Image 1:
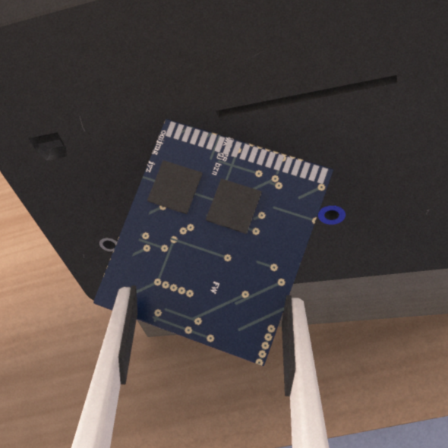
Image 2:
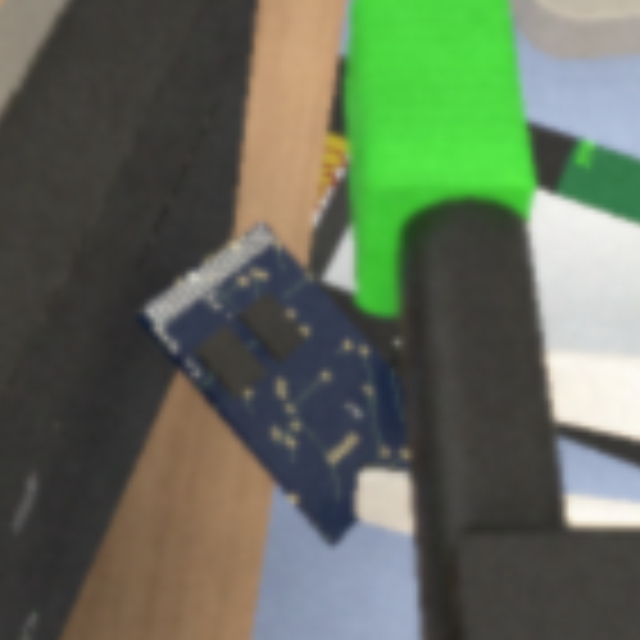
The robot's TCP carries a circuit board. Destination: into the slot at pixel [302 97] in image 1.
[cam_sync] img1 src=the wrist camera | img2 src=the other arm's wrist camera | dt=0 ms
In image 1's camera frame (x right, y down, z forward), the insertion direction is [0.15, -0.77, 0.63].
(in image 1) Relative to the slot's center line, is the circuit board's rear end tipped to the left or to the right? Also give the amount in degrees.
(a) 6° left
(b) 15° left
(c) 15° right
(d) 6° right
b

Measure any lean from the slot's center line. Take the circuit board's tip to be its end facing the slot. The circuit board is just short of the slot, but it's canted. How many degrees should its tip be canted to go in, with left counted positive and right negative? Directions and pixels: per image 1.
+15°

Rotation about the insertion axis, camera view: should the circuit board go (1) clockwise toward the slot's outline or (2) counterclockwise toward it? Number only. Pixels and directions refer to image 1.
2

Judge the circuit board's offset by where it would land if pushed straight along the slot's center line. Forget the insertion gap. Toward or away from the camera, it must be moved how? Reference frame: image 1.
Toward the camera

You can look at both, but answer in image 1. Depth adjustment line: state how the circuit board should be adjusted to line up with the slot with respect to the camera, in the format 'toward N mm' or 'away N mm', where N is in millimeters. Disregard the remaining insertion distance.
toward 7 mm

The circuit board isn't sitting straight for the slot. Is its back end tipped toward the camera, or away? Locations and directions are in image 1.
Away

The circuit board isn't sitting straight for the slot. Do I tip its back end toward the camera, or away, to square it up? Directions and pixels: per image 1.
Toward
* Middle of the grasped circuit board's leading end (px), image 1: [247, 144]
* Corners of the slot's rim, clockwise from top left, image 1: [215, 110], [396, 74], [397, 82], [218, 117]
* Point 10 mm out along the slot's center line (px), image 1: [301, 125]
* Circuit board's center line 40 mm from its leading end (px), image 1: [185, 309]
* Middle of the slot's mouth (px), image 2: [180, 178]
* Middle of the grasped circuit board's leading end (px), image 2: [201, 265]
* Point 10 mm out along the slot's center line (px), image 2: [237, 196]
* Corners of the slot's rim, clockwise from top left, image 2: [220, 92], [219, 100], [137, 272], [137, 265]
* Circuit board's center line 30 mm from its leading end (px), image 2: [324, 408]
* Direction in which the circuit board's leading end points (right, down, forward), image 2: [-0.65, -0.74, 0.14]
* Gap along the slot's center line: 8 mm
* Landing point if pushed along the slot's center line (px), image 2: [152, 250]
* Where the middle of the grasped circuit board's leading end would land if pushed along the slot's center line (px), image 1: [250, 120]

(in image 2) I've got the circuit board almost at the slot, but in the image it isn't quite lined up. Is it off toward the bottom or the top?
bottom

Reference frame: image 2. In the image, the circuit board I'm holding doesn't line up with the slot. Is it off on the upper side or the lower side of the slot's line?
lower
